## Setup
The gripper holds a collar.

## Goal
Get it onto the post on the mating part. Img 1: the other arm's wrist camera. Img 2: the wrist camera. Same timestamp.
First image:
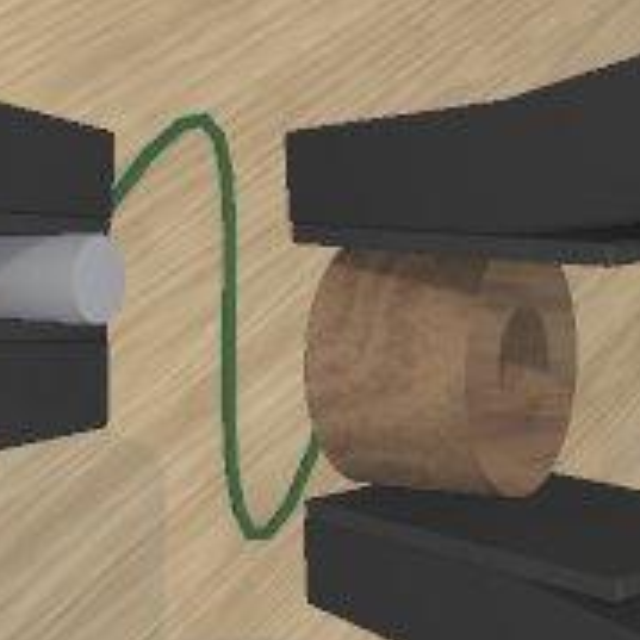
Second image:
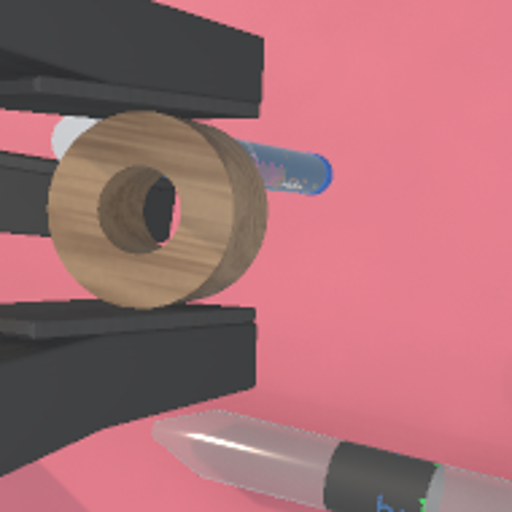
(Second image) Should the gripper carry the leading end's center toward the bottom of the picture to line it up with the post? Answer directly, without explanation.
No
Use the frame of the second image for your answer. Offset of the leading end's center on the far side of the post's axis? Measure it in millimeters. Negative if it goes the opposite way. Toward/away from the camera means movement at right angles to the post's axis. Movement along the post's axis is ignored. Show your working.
The second image: leading end at (181, 211), post at (77, 140)
The first image: leading end at (367, 357), post at (99, 279)
Let g be the gap along the axis, d the offset away from the second image's camera, and s the offset downward in the second image
s ≈ 7.4 mm
In the second image it looks -13.1 mm out along the axis: 0.39 g + 0.92 d - 0.05 s = -13.1
In the first image it looks 22.8 mm out along the axis: 0.8 g - 0.6 d + 0.04 s = 22.8
Solving: g = 13.5 mm, d = -19.5 mm
So: -19.5
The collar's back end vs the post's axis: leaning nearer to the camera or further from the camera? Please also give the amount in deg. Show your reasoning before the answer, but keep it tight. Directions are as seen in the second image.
If it were straight, the collar would be seen about 19° from end-on
It's seen about 19° from end-on
Its back end leans 19 - 19 = 0°
So: 0 degrees
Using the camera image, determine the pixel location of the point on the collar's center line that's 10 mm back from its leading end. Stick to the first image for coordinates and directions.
(475, 362)
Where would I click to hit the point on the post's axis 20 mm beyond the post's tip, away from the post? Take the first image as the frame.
(315, 284)
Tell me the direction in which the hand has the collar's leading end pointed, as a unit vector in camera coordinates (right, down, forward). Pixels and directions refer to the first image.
[-0.80, -0.03, 0.60]
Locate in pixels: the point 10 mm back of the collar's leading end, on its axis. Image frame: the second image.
(152, 210)
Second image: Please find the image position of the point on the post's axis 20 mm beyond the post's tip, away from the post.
(10, 131)
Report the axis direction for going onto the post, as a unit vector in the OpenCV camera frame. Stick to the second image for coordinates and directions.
[0.25, -0.01, 0.97]
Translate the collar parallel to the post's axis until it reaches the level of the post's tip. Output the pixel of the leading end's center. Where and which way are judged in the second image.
(215, 211)
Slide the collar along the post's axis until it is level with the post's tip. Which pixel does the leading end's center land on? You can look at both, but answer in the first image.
(233, 350)
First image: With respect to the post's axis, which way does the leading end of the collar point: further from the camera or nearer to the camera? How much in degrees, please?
0 degrees
